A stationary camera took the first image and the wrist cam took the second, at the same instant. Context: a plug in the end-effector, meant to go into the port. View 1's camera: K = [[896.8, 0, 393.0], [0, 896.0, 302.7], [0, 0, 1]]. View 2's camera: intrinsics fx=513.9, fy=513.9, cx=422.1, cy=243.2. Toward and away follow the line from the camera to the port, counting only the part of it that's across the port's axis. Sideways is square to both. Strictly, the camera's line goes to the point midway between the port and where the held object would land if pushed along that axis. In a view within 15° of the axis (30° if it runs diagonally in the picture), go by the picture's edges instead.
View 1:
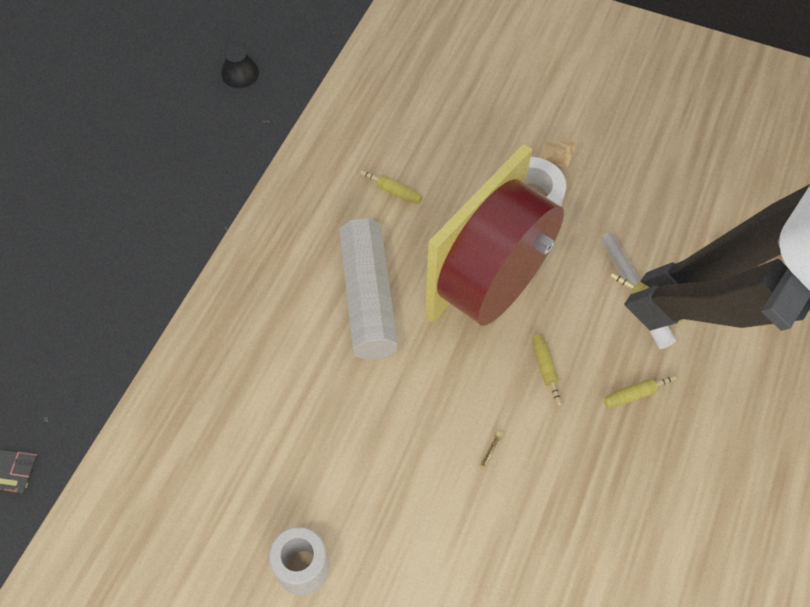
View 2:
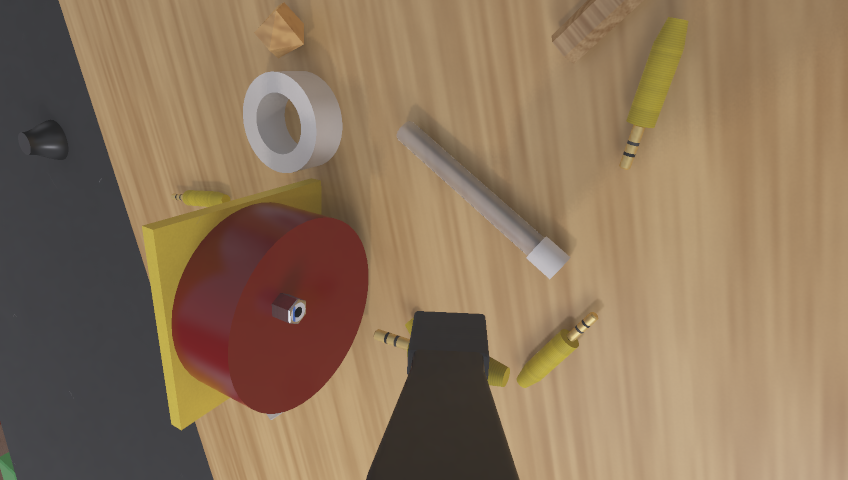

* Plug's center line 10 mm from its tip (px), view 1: [627, 283]
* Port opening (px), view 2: [298, 312]
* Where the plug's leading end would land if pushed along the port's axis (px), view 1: [556, 238]
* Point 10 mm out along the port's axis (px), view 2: [320, 320]

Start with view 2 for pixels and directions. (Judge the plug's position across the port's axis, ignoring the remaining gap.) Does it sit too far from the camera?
No.

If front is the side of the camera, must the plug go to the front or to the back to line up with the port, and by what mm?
To the back, 5.4 mm.
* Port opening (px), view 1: [549, 247]
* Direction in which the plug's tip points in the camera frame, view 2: [-0.86, -0.19, 0.47]
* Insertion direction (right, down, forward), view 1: [-0.77, -0.56, 0.32]

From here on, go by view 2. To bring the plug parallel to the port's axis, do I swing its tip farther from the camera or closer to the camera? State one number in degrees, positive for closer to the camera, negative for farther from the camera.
2

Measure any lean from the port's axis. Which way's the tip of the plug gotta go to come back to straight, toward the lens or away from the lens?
Toward
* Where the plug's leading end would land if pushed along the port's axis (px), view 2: [292, 301]
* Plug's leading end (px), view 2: [375, 334]
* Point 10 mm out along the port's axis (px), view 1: [564, 257]
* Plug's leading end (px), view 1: [610, 274]
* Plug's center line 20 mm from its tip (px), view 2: [431, 352]
